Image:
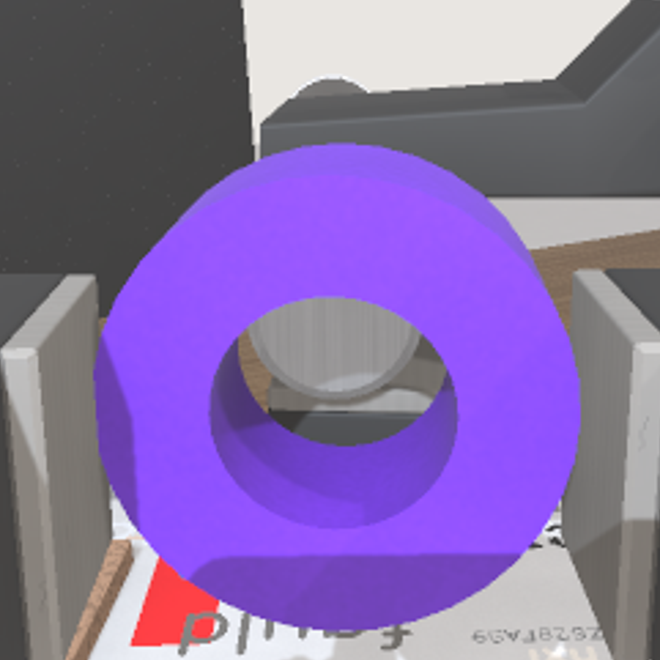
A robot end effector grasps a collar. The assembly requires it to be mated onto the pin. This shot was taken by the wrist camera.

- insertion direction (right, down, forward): [0.01, -0.25, 0.97]
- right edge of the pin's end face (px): [410, 318]
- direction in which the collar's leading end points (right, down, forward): [0.07, -0.26, 0.96]

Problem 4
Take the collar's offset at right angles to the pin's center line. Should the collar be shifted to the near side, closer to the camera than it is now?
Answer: Yes

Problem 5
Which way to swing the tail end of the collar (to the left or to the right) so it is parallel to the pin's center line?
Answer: right

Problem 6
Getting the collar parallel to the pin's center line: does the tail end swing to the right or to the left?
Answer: right
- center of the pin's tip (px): [335, 320]
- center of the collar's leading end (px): [343, 348]
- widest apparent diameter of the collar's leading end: 413 px
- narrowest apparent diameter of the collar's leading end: 388 px
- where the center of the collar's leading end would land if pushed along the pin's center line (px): [342, 343]
